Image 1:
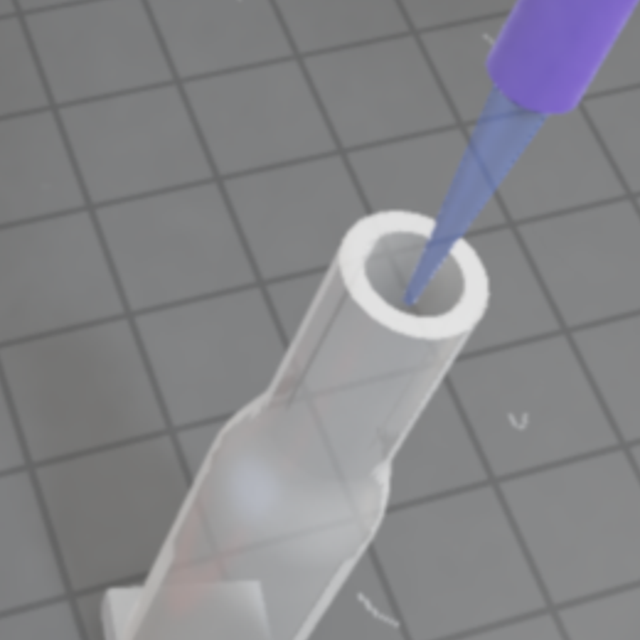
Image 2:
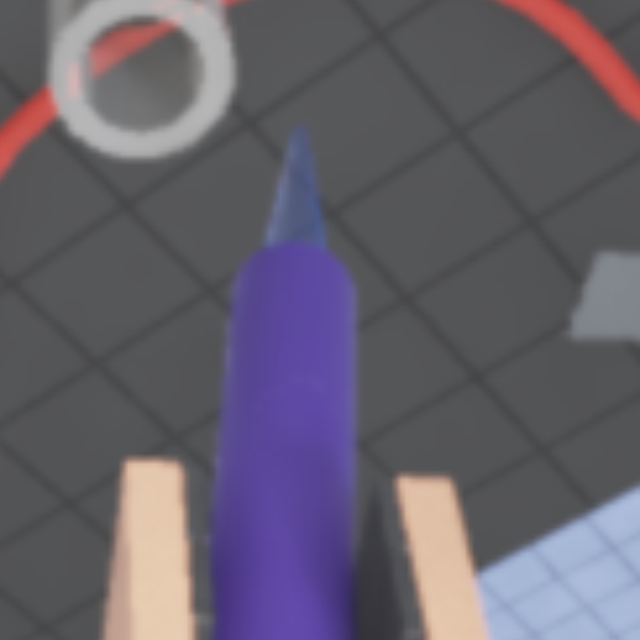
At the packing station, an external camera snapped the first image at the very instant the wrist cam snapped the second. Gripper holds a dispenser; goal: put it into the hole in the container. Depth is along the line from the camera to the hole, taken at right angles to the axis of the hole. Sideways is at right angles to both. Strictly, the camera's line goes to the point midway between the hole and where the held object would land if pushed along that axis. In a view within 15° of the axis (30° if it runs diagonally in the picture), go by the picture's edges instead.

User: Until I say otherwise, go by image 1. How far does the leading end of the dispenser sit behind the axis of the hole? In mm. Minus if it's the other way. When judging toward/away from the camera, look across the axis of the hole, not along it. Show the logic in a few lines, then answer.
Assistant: Image 1: tip at [408, 300], hole at [414, 273]
Image 2: tip at [300, 131], hole at [141, 75]
Let g be the gap along the axis, d the offset away from image 1's camera, and s the offset to the right in image 1
s ≈ 0.9 mm
In image 1 it looks -3.0 mm out along the axis: 0.67 g + 0.74 d = -3.0
In image 2 it looks 15.1 mm across the axis (right is positive): -0.97 d + 0.24 s = 15.1
Solving: g = 12.5 mm, d = -15.3 mm
So: -15.3
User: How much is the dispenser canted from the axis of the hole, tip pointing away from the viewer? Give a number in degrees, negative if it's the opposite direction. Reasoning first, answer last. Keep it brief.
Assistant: Tip at [408, 300]
30 mm back along its center line: [515, 109]
If it were straight, that would be at [505, 130]
The difference has a component of 24.9 px away from the viewer
At about 6.62 px/mm, that's 24.9 / 6.62 = 3.8 mm
Its tail end leans asin(3.8 / 30) = 7° that way, so its tip points toward the viewer
So: -7
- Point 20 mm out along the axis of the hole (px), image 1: [471, 172]
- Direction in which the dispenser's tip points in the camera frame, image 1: [-0.31, 0.66, 0.69]
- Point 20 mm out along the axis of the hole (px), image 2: [150, 156]
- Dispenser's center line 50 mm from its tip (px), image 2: [288, 388]
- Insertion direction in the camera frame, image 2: [0.05, -0.51, 0.86]
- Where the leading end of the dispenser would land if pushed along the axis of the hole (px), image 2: [287, 82]
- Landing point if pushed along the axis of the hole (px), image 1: [374, 360]
